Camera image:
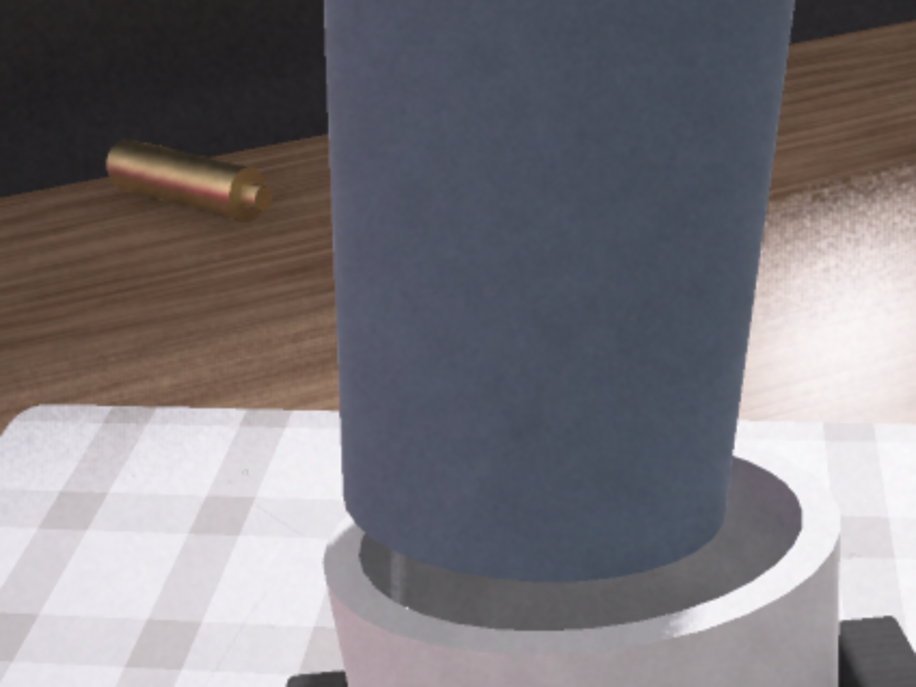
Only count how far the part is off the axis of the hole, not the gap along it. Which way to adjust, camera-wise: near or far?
Near.
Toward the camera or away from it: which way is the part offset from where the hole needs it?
Away
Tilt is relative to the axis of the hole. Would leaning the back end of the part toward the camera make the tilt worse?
Yes
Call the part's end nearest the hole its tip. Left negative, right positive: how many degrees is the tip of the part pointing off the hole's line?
-9°
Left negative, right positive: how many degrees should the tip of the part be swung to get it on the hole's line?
9°
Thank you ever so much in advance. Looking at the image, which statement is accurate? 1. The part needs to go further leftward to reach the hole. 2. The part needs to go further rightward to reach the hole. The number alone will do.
2
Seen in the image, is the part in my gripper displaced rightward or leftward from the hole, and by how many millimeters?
Leftward, 3.2 mm
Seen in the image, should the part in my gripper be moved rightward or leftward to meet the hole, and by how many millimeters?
Rightward, 3.2 mm
